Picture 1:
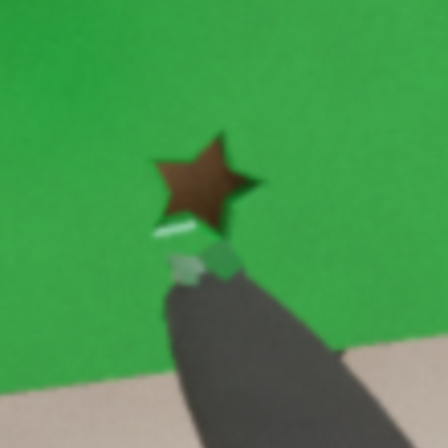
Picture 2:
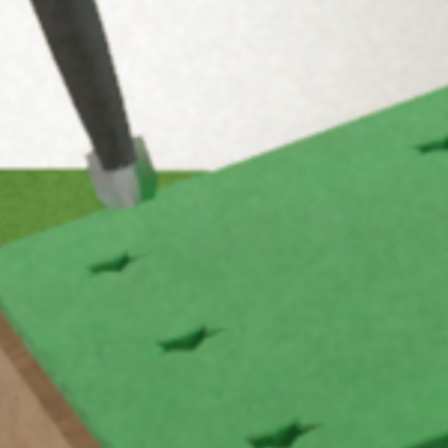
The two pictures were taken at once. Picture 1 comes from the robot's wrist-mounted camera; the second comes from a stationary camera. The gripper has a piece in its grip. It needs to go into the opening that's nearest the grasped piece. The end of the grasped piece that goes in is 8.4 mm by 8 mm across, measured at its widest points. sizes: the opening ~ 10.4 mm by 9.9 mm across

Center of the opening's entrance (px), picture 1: [204, 192]
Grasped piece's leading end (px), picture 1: [198, 274]
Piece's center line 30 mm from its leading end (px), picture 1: [290, 423]
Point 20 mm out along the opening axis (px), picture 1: [259, 273]
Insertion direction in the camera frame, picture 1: [-0.31, -0.34, 0.89]
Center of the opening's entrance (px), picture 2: [185, 340]
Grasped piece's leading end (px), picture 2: [134, 203]
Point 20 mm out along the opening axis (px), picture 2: [137, 203]
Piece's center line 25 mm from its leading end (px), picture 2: [72, 27]
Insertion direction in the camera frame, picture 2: [0.28, 0.91, 0.30]
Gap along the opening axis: 19.0 mm
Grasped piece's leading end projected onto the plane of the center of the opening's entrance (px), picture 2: [179, 332]
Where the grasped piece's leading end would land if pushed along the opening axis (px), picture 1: [150, 197]
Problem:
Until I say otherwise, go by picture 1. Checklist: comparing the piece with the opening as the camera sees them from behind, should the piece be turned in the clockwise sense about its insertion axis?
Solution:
No
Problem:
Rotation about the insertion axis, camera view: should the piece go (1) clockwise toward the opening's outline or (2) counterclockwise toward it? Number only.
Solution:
2
